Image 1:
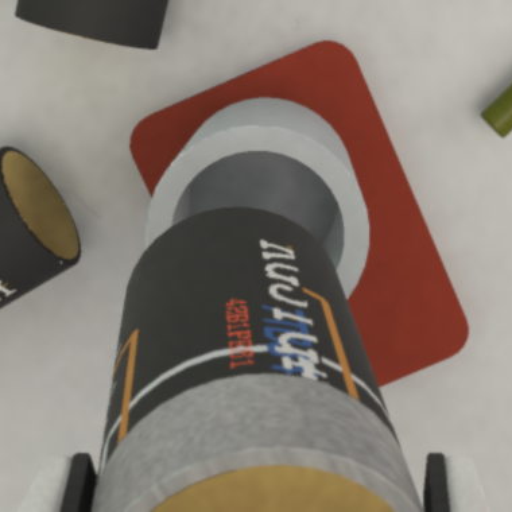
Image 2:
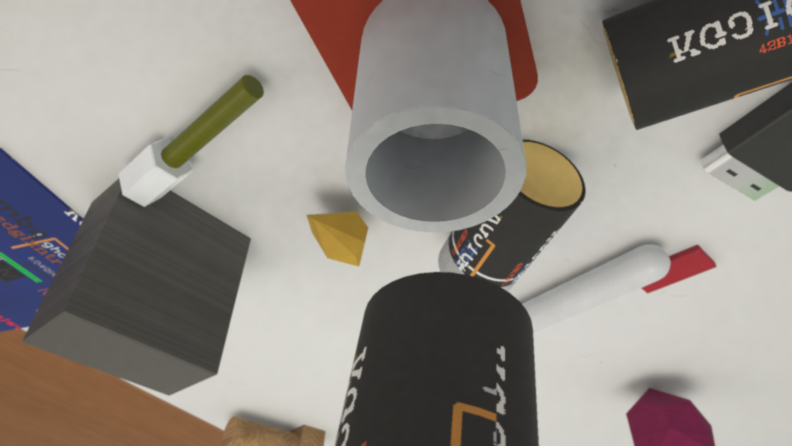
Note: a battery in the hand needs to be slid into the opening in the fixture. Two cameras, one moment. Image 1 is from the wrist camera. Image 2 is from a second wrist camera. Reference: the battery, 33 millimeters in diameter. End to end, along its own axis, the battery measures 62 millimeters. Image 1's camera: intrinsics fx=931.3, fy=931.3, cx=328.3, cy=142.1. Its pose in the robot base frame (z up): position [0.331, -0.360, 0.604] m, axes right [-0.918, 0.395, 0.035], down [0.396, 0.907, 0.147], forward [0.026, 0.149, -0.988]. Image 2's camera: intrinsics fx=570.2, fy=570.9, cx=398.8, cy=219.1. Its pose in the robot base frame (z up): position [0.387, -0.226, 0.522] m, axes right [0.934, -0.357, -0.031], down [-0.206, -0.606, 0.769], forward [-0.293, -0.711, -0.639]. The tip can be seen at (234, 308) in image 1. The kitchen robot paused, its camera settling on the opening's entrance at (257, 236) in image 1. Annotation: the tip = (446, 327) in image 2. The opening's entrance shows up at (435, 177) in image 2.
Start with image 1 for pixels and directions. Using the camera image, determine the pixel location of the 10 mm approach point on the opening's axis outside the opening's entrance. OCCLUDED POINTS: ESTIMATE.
(255, 249)

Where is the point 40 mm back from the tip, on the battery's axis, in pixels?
(250, 467)

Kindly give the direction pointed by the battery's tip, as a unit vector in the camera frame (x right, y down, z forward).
[-0.14, -0.28, 0.95]

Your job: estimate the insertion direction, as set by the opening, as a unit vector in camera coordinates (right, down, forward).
[-0.04, -0.15, 0.99]

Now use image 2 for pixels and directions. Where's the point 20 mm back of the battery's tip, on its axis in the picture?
(438, 422)

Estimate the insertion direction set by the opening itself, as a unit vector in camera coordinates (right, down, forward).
[0.03, -0.77, 0.64]

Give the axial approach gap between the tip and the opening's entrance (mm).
41.5 mm

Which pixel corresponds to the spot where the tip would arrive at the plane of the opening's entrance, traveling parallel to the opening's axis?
(443, 175)

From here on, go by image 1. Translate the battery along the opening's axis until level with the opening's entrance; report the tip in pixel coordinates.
(248, 239)

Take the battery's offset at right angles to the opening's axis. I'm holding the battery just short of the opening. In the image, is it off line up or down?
down

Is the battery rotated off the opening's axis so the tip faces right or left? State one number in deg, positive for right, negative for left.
-6.1

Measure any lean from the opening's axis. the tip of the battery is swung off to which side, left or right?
left

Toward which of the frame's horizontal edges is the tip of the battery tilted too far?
Toward the top edge

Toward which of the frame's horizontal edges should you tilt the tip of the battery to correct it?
Toward the bottom edge

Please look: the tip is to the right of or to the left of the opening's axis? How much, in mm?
left, 1.9 mm

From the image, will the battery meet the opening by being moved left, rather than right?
No
